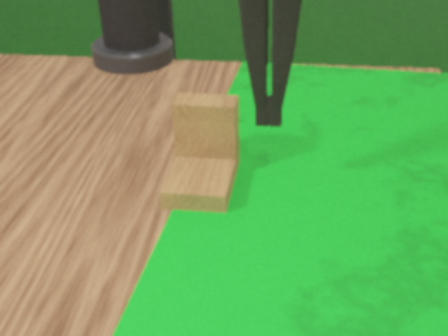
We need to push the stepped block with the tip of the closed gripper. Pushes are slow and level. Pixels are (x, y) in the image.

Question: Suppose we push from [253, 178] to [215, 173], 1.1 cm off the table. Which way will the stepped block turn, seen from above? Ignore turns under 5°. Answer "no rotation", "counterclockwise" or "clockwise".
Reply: clockwise
